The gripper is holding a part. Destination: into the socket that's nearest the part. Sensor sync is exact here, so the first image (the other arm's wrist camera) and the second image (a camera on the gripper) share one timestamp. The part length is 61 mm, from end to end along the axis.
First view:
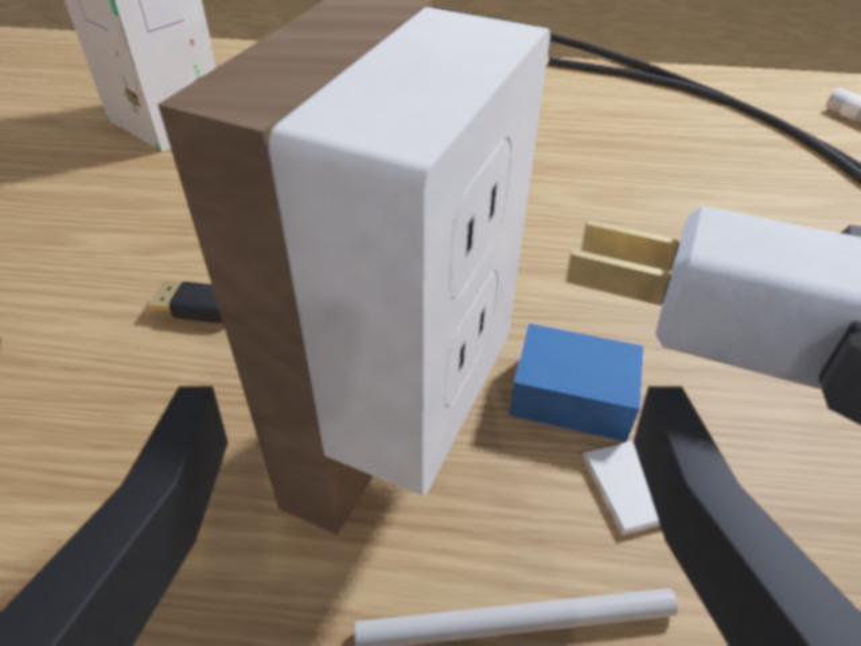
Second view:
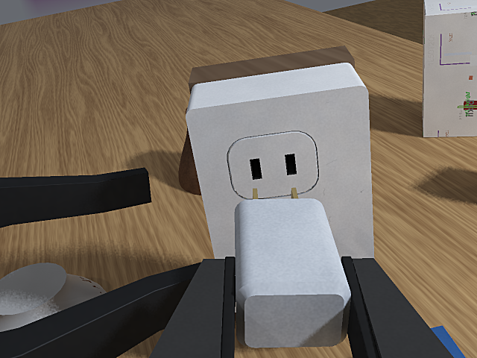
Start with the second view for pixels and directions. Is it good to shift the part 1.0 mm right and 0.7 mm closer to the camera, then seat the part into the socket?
Not yet. Swing the part's tail end 2 degrees farther from the camera, pivoting on its tip. Twist it 8 degrees counterclockwise, as seen from its tail end. Then make that move, and guide it straight in.
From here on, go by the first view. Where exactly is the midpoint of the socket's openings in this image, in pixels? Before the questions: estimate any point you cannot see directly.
(481, 218)
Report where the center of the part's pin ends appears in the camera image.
(575, 250)
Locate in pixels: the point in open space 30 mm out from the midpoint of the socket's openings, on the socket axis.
(630, 258)
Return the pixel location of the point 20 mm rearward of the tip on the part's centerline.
(682, 275)
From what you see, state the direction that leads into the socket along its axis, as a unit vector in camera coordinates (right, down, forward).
[-0.91, -0.30, 0.29]
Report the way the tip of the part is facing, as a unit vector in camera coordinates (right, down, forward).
[-0.92, -0.26, 0.30]
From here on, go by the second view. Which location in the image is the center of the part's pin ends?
(273, 196)
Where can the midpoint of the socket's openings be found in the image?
(273, 166)
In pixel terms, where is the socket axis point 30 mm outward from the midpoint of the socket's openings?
(278, 210)
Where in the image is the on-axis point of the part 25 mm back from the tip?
(280, 236)
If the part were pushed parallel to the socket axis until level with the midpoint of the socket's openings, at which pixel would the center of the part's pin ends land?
(270, 168)
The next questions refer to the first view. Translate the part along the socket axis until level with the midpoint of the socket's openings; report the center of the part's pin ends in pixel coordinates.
(479, 224)
